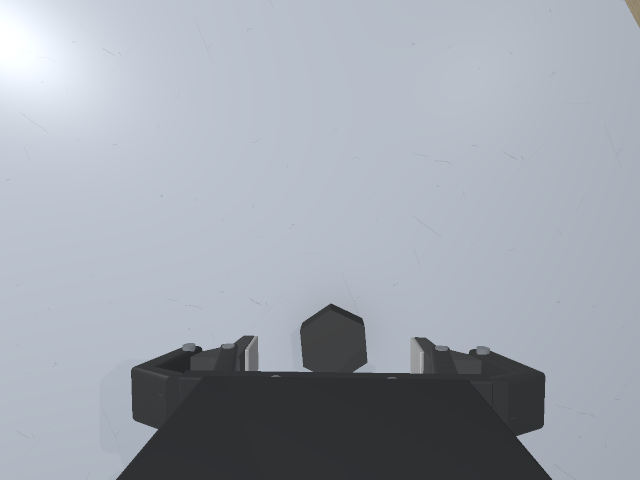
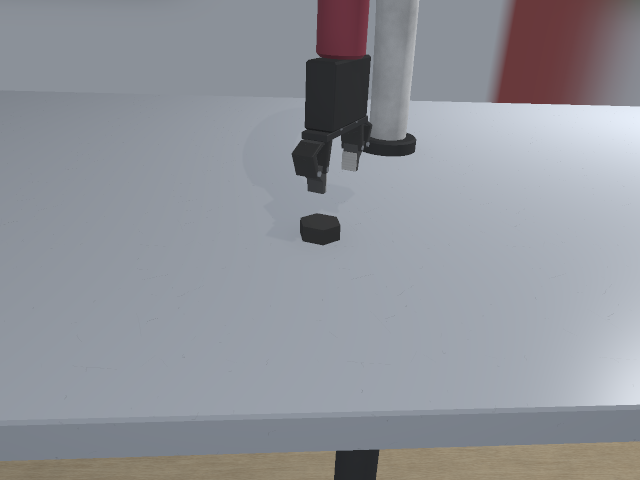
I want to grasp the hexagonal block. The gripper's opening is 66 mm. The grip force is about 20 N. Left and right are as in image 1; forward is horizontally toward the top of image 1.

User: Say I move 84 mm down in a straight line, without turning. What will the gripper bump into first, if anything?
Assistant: The table
